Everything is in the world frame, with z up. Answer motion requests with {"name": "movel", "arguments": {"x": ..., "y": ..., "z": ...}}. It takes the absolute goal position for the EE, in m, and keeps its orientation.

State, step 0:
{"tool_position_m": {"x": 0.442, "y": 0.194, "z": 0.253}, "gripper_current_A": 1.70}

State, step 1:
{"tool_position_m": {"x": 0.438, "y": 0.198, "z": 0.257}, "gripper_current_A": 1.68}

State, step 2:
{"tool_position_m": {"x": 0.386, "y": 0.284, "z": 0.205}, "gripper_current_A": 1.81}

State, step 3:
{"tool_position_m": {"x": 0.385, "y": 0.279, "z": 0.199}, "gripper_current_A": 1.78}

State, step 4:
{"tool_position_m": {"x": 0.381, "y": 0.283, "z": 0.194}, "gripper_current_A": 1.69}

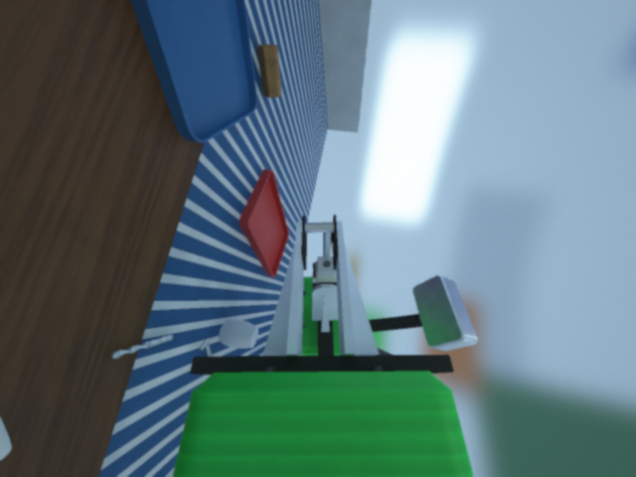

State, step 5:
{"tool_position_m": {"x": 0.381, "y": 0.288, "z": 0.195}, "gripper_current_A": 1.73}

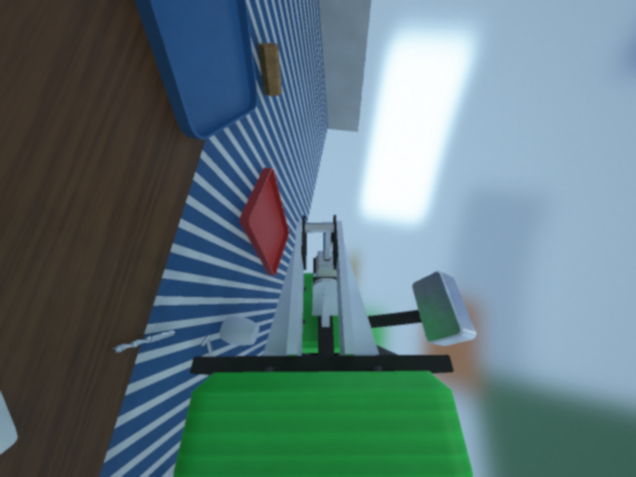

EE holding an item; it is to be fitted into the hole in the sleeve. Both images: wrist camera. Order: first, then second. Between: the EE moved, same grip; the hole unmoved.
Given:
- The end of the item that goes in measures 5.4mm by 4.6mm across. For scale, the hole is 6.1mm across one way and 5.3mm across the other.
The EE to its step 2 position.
{"name": "movel", "arguments": {"x": 0.386, "y": 0.284, "z": 0.205}}

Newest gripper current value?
1.73 A
